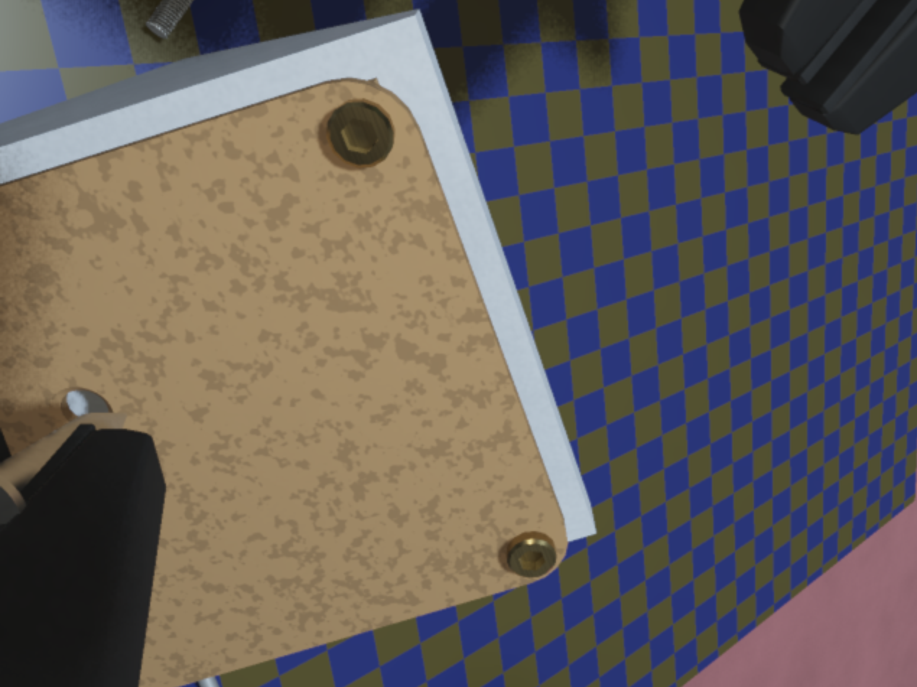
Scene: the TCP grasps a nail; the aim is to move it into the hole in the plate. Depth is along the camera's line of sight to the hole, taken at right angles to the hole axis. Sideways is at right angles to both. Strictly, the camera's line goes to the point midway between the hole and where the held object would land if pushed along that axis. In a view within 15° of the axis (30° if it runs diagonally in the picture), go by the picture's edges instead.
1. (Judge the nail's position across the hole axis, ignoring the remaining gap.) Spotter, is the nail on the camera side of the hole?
Yes

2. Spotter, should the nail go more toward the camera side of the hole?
No

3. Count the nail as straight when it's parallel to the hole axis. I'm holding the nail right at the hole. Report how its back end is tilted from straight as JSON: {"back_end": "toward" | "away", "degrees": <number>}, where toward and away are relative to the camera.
{"back_end": "toward", "degrees": 11}

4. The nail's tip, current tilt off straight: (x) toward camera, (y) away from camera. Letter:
y

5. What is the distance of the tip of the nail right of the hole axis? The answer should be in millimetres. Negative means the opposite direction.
4

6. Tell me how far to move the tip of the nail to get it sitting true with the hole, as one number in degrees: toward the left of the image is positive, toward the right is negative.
10°

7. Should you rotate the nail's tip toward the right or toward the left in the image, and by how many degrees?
Toward the left, 10°
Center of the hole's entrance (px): (81,413)
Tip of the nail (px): (123,415)
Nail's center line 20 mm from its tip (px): (18,485)
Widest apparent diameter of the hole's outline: 49 px
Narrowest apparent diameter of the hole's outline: 36 px
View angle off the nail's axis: 28 degrees
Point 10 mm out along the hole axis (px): (43,461)
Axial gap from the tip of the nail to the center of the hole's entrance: 11 mm
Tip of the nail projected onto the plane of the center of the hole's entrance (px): (156,368)
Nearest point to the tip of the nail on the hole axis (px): (41,464)
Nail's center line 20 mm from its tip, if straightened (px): (36,539)
